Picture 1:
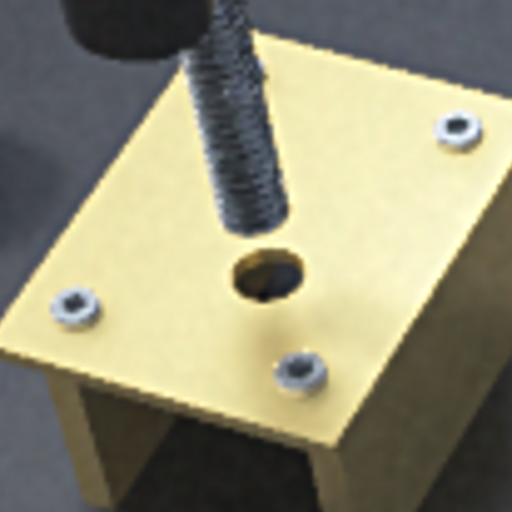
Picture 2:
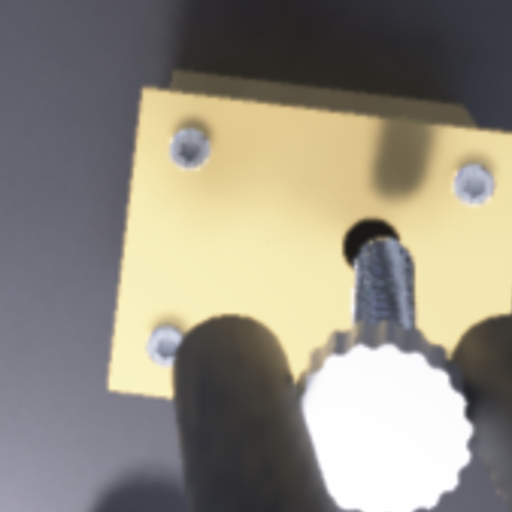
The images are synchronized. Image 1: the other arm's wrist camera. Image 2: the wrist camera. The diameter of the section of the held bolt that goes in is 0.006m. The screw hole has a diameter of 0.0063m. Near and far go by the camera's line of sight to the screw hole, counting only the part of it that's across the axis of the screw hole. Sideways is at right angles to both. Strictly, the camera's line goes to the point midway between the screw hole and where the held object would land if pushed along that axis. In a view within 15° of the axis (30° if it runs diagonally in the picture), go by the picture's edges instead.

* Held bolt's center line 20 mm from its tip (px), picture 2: (383, 346)
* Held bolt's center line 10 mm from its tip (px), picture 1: (231, 113)
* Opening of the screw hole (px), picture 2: (372, 247)
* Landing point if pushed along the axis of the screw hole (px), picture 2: (377, 244)
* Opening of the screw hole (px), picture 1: (268, 274)

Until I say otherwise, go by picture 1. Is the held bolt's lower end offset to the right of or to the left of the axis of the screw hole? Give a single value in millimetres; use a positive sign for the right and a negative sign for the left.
0
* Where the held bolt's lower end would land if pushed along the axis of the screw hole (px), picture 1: (269, 279)
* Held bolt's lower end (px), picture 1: (255, 217)
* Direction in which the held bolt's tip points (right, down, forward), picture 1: [0.06, 0.65, 0.75]

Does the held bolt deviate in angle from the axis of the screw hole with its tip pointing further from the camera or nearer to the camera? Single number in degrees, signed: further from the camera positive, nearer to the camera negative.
-8
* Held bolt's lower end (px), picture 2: (385, 265)
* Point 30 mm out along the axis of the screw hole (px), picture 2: (408, 346)

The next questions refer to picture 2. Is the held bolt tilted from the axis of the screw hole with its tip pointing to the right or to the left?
Right

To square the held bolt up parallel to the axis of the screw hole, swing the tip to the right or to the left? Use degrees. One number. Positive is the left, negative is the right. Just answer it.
8

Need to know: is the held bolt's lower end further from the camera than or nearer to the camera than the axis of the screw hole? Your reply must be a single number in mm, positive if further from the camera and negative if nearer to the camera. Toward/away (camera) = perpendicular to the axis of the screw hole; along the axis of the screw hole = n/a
0

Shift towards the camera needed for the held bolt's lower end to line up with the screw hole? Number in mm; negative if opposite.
0
